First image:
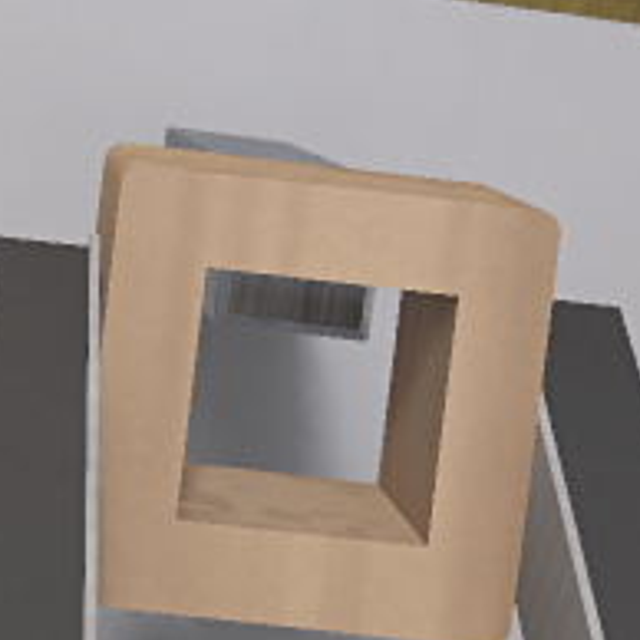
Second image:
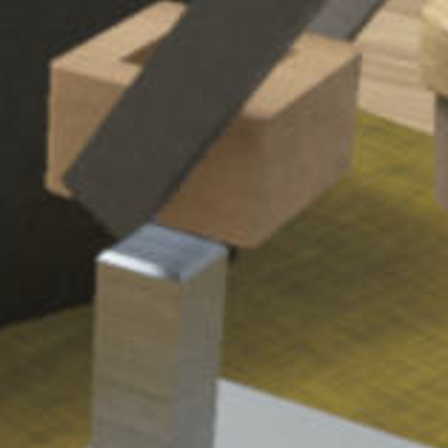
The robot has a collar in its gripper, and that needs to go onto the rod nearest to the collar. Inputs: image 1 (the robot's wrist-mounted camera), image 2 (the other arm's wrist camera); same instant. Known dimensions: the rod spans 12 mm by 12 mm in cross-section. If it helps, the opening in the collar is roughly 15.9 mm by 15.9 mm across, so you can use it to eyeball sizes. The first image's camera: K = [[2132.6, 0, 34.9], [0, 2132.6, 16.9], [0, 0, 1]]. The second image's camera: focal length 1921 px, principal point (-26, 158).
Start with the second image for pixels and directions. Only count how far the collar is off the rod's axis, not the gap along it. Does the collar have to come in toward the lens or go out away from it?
out
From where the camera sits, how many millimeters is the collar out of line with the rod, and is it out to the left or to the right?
4.1 mm, to the right
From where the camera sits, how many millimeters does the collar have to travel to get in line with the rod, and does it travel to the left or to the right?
4.1 mm, to the left
